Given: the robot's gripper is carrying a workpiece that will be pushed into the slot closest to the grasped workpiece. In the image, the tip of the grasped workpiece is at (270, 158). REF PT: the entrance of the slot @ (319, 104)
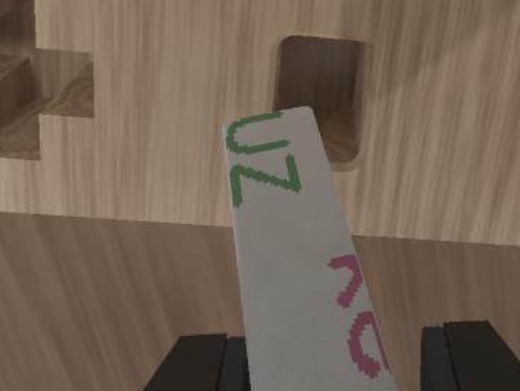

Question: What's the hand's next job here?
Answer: Tilt the workpiece's tail end 15 degrees left and 16 degrees to the near side, pivoting on its tip. Turn it 8 degrees clockwise, as seen from its tail end. Shift the workpiece 5.8 mm right and 2.6 mm to the near side. Then push it straight in.
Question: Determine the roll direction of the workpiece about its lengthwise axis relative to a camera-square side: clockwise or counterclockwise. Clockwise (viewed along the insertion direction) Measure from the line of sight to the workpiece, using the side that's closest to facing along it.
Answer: Clockwise
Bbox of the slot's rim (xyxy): [267, 36, 375, 168]
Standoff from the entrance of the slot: 9.2 mm
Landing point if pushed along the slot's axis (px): (277, 118)
